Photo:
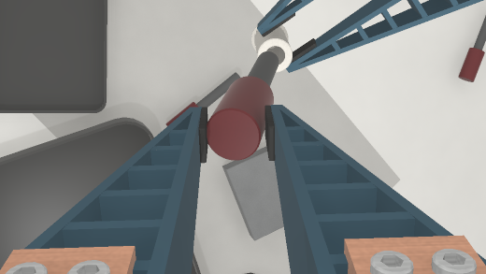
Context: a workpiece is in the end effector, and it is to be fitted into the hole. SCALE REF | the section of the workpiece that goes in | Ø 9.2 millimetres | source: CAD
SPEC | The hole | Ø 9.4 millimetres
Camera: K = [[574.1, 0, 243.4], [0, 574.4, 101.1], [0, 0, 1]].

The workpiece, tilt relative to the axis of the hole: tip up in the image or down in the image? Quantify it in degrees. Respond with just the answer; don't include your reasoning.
Up, 1°
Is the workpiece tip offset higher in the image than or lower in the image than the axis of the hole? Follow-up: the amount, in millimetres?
Higher, 4.4 mm
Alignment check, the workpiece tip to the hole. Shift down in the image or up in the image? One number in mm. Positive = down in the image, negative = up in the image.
4.4
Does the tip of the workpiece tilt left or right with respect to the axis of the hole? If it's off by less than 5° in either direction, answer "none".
Right
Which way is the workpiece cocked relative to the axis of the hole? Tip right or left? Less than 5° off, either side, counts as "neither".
Right
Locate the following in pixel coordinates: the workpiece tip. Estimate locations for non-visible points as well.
[268, 61]
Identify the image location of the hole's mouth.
[275, 55]
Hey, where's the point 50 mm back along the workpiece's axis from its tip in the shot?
[249, 100]
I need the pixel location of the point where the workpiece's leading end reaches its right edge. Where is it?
[277, 62]
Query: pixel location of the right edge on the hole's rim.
[285, 55]
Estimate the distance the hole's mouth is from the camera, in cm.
26.8 cm
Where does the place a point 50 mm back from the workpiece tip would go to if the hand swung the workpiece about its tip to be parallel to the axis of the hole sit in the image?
[277, 98]
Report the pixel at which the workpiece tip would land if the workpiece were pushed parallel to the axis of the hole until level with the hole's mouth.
[264, 46]
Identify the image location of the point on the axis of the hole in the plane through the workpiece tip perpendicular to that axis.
[280, 71]
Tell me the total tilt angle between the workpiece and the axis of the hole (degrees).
11°
